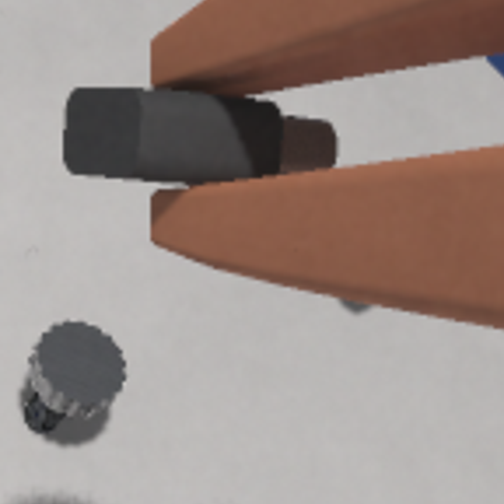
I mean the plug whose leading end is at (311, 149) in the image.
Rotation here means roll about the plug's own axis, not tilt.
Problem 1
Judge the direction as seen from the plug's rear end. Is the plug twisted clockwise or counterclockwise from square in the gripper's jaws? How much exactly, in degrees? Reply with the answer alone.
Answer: Clockwise, 6°
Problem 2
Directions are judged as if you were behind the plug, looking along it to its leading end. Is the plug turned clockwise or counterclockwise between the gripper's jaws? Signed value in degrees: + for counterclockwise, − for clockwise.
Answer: -6
